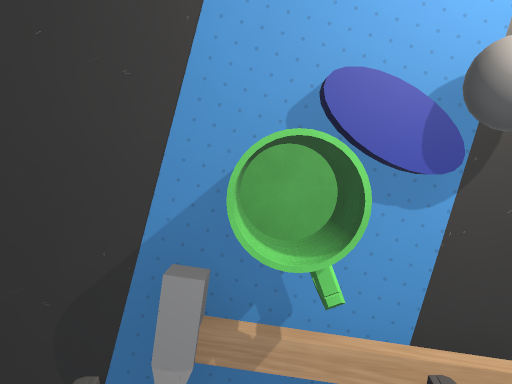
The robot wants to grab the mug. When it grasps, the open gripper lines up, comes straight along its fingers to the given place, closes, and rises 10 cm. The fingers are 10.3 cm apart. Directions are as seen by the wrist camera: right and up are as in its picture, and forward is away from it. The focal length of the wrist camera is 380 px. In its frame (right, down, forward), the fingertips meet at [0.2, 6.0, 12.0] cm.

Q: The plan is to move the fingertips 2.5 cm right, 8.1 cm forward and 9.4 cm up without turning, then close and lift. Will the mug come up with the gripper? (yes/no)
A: no

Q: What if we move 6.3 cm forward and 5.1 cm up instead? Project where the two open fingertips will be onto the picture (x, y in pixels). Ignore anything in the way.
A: [153, 210] and [367, 208]
